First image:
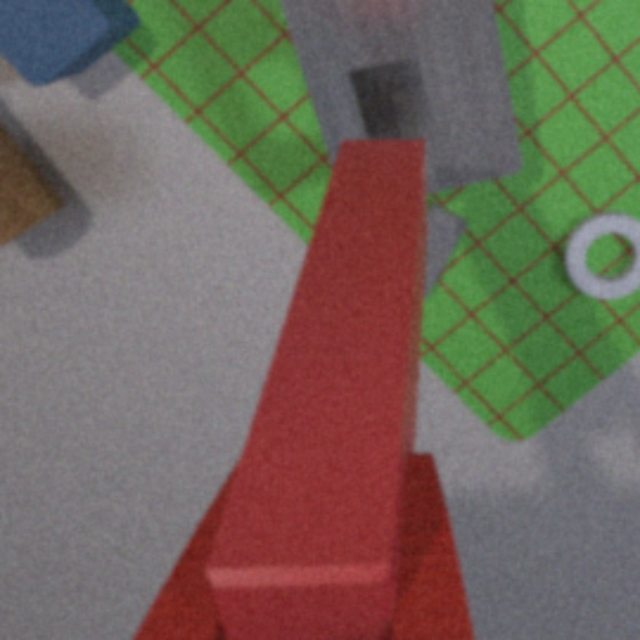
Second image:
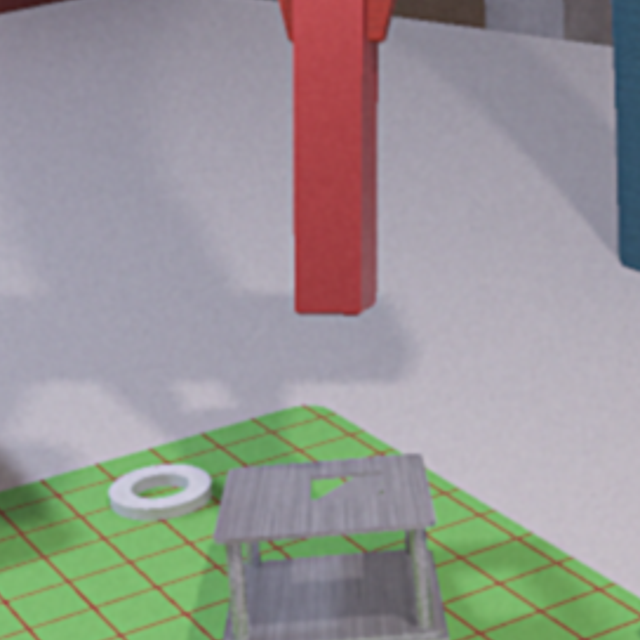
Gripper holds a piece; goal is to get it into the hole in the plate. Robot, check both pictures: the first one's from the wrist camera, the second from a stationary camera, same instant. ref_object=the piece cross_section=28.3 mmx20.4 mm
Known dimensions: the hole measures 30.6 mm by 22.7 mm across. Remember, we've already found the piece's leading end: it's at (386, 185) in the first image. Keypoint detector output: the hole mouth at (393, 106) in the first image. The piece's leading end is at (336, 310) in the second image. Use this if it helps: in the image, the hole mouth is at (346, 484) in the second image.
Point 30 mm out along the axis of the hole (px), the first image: (392, 145)
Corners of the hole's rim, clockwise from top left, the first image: (347, 71), (416, 56), (436, 139), (371, 154)
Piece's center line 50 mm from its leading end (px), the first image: (363, 324)
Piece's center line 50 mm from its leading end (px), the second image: (336, 144)
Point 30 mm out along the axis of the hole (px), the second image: (338, 390)
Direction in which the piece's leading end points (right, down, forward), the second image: [0.00, 0.98, 0.20]
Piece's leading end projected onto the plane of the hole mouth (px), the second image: (350, 484)
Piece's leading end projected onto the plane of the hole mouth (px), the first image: (388, 105)

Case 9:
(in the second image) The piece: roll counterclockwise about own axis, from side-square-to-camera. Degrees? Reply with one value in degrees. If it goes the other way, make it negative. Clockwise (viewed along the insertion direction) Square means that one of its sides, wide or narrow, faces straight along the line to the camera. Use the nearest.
-11

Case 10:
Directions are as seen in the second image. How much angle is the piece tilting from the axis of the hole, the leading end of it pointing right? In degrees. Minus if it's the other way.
-5

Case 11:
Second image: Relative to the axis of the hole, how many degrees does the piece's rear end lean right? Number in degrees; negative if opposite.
5

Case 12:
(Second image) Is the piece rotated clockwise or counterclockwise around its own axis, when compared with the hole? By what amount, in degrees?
Clockwise, 11°

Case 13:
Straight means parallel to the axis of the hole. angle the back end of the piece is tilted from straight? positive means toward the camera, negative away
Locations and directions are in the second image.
-2°

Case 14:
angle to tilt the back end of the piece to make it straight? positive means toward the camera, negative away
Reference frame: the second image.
+2°

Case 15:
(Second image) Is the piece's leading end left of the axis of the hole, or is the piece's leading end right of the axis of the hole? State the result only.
Right

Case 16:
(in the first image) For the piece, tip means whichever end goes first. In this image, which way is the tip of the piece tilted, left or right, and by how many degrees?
Right, 4 degrees

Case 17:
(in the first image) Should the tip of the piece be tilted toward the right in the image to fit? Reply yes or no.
no
